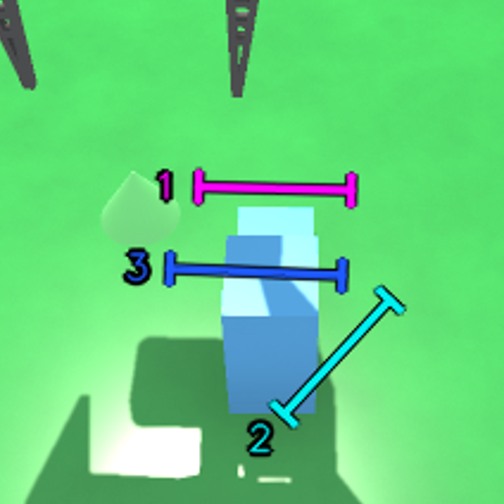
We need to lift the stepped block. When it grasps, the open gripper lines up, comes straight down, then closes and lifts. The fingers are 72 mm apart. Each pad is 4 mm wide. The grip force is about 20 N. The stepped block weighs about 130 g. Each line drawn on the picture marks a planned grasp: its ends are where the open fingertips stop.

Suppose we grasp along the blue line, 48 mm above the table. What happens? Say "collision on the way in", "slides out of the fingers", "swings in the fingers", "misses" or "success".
success
